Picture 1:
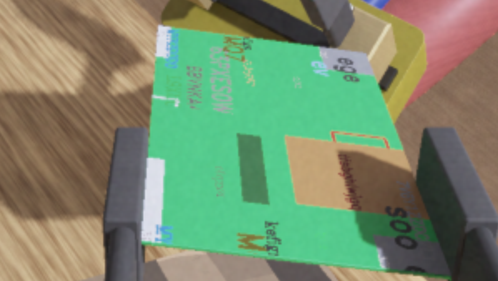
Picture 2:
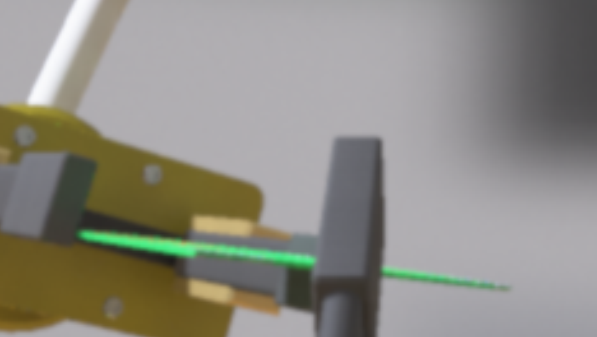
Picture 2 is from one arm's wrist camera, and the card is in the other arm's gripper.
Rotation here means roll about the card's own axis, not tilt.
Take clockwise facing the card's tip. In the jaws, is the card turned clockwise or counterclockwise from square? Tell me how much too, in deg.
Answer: counterclockwise, 8.3°
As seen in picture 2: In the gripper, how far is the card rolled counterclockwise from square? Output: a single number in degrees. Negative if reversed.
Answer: 8.3
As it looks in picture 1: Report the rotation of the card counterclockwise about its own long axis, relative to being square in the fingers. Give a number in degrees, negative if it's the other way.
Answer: -8.3
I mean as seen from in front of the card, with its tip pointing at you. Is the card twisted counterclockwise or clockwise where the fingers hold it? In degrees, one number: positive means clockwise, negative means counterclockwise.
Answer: -8.3
